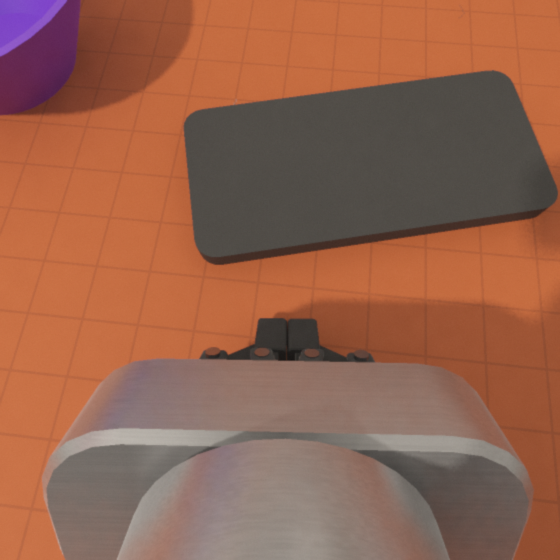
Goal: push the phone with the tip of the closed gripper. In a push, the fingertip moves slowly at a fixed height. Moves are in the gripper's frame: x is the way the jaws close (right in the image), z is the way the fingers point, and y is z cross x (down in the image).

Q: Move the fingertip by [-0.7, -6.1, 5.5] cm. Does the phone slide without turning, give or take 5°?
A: No

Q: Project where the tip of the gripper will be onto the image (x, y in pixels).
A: [273, 144]

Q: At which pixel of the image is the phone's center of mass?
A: [361, 162]

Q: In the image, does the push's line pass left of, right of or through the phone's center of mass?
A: Left of it

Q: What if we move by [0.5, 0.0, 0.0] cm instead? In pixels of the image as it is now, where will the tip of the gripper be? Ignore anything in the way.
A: [300, 332]
